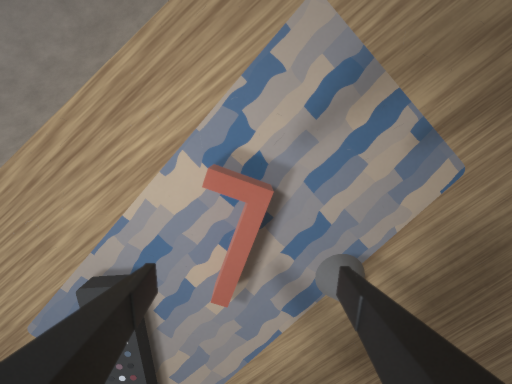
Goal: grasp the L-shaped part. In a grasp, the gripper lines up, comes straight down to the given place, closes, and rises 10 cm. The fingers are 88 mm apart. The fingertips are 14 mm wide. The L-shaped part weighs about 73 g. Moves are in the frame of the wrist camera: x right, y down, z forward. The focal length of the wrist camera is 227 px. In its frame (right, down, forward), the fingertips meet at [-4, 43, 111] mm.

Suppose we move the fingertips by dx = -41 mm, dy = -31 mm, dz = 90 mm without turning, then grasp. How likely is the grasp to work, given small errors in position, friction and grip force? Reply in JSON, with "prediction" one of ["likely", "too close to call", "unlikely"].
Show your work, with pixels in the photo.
Open fingertips: [154, 204] and [254, 206]
Their height above the table: 21 mm
Way in: a finger hits the L-shaped part at [255, 217].
Answer: {"prediction": "unlikely"}

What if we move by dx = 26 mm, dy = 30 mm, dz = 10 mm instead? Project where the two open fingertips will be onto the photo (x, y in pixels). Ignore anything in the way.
[214, 327] and [378, 328]
